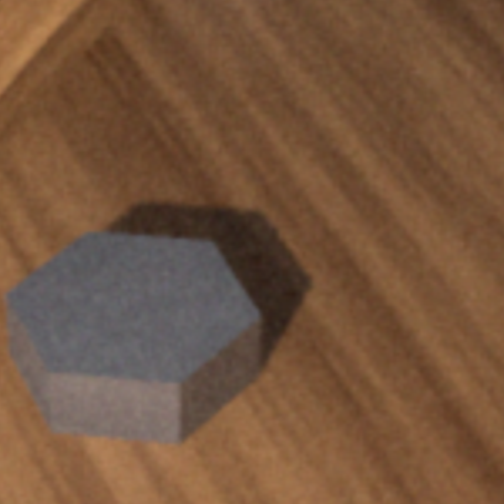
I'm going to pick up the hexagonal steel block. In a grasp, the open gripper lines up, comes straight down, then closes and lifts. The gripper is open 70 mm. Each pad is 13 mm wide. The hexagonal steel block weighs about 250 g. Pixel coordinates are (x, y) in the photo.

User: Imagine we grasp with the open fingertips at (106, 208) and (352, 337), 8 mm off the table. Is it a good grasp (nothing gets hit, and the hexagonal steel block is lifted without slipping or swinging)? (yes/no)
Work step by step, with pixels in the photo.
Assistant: Way in: clear.
The fingers overlap it by 9 mm from their tips.
They only catch its edge, so the first finger pushes it aside.
Answer: no
